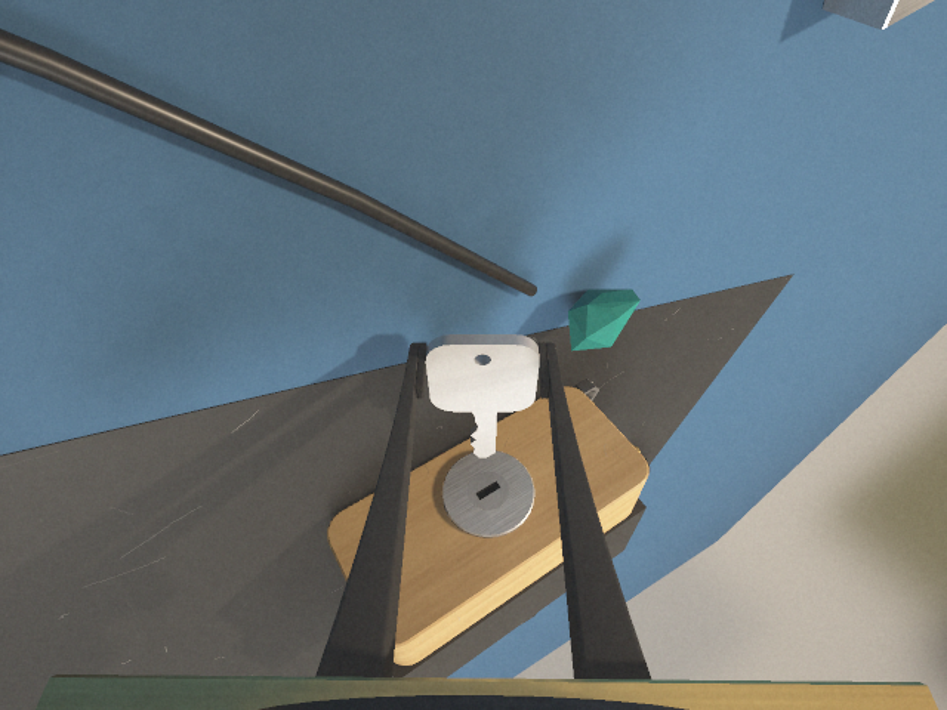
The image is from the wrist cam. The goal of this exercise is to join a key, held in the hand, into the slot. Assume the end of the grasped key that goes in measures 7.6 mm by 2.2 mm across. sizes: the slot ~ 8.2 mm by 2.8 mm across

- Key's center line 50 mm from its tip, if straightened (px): (478, 348)

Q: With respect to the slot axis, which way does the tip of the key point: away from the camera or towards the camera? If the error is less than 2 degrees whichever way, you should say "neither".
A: neither

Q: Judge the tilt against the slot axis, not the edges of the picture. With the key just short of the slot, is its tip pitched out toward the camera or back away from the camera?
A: Out toward the camera

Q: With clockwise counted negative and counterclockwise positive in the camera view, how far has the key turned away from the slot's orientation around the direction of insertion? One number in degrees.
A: -33°

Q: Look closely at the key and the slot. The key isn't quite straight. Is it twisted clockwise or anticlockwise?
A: clockwise
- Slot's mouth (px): (488, 490)

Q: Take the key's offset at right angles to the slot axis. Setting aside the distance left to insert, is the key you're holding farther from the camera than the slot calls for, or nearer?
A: Farther
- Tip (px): (482, 454)
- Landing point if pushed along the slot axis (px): (483, 485)
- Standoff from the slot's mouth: 2.1 cm
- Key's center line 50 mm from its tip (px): (482, 344)

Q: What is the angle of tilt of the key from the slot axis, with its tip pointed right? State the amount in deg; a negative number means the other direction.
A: -1

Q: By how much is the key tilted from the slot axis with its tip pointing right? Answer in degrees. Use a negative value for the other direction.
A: -1
